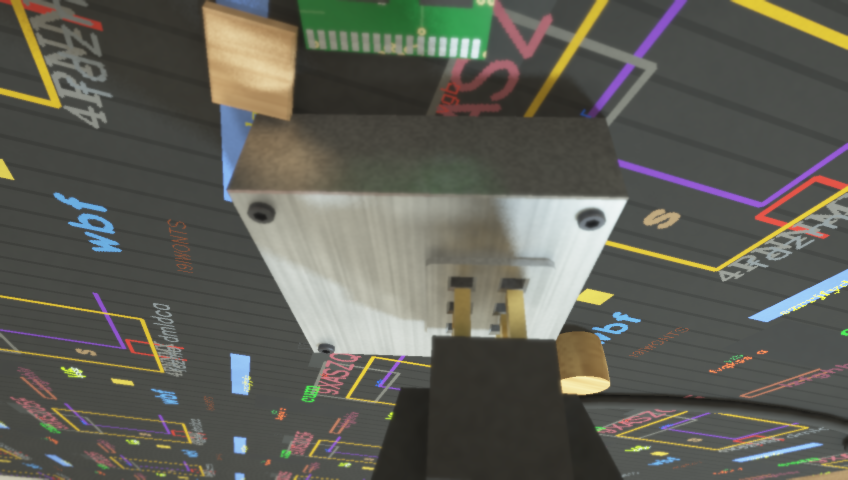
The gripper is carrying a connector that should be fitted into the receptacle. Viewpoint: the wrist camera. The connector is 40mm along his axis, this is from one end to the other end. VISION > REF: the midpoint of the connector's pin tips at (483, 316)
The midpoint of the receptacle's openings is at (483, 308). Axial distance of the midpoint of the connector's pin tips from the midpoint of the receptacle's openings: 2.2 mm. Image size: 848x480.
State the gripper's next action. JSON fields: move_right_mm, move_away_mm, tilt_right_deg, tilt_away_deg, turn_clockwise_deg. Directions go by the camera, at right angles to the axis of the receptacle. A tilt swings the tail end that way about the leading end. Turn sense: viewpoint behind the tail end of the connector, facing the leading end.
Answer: {"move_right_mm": 0.0, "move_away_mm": 0.0, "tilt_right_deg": 0, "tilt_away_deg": 0, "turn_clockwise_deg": 0}

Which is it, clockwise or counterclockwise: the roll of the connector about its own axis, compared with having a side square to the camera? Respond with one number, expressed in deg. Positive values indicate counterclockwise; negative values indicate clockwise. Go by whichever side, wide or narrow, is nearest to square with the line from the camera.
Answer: -6
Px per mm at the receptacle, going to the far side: 1.8
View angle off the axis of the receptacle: 62°
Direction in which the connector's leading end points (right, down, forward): [0.05, -0.81, 0.59]
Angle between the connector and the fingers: 21°
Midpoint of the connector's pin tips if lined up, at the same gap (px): (483, 316)
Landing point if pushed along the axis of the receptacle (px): (483, 308)
